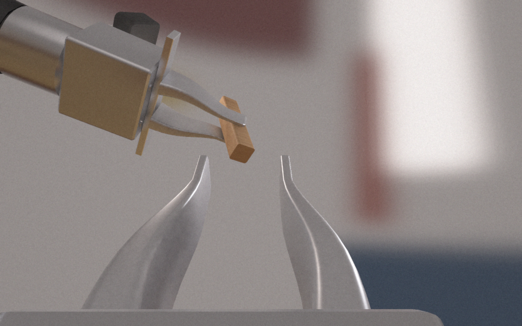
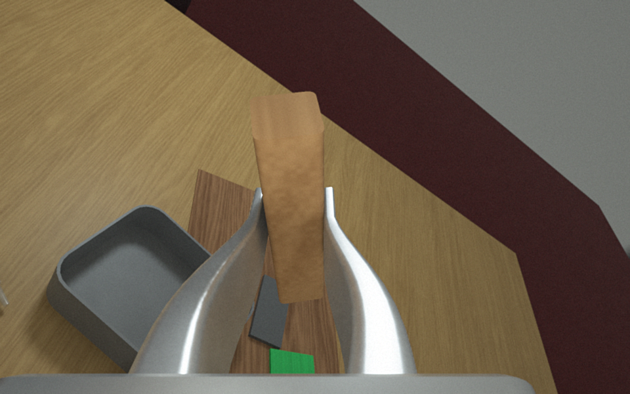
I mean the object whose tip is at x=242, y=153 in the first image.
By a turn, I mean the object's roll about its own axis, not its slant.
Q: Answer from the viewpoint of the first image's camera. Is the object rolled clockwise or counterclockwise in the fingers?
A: Clockwise

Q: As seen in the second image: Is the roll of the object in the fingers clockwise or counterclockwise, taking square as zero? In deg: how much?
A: 9 deg counterclockwise

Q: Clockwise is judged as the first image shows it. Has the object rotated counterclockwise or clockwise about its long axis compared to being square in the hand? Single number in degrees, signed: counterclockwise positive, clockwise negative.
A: -9

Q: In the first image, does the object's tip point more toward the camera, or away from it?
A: Toward
